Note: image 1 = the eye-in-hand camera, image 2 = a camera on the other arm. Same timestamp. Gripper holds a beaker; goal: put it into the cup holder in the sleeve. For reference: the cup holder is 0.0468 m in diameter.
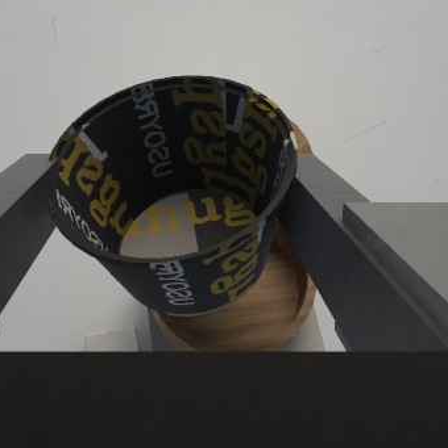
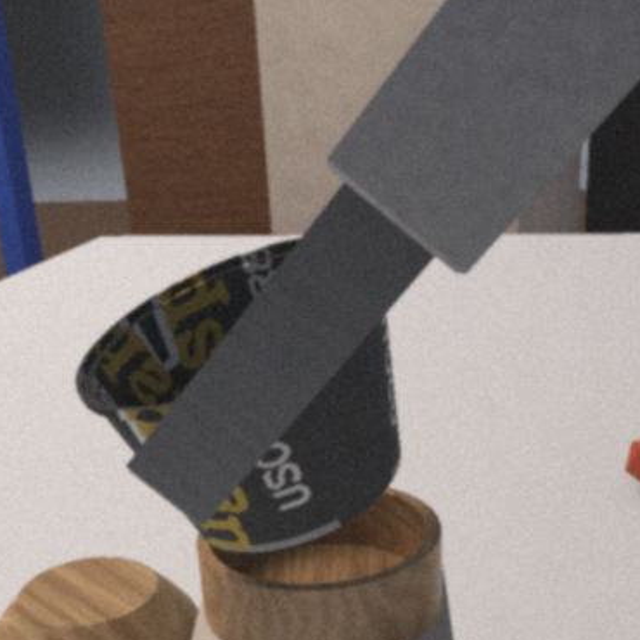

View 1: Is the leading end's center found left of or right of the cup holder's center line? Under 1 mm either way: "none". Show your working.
Leading end at (191, 248), cup holder at (231, 271)
Gap along the axis ≈ 17.1 mm
Pushed straight in, it lands at (190, 268)
Its miss has a component of 41.5 px left
Scale that way ≈ 3.24 px/mm
Offset = 41.5 / 3.24 = 12.8 mm
Answer: left
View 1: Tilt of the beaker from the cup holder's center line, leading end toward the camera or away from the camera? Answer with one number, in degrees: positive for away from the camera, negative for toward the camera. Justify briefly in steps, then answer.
Leading end at (191, 248)
30 mm back along its center line: (172, 177)
If it were straight, that would be at (194, 201)
The difference has a component of 22.5 px away from the camera
At about 3.66 px/mm, that's 22.5 / 3.66 = 6.1 mm
Its top leans asin(6.1 / 30) = 12° that way, so its leading end points toward the camera
Answer: -12
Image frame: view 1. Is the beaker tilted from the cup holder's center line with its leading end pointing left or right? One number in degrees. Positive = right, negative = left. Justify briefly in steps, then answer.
Leading end at (191, 248)
30 mm back along its center line: (172, 177)
If it were straight, that would be at (194, 201)
The difference has a component of 26.7 px left
At about 4.11 px/mm, that's 26.7 / 4.11 = 6.5 mm
Its top leans asin(6.5 / 30) = 13° that way, so its leading end points right
Answer: 13
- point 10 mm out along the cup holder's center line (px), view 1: (234, 260)
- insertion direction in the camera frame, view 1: [0.00, 0.48, 0.88]
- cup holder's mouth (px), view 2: (316, 530)
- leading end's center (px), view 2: (295, 483)
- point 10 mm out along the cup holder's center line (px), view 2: (314, 488)
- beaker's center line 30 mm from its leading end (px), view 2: (240, 353)
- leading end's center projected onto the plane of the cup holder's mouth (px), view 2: (301, 558)
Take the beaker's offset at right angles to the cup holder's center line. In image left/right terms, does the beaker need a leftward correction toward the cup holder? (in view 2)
No
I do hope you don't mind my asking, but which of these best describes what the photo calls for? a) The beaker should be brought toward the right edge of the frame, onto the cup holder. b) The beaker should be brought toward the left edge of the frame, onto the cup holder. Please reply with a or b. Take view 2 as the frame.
a
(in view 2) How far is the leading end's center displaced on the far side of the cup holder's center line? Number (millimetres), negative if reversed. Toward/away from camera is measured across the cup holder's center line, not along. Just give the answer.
-12.3
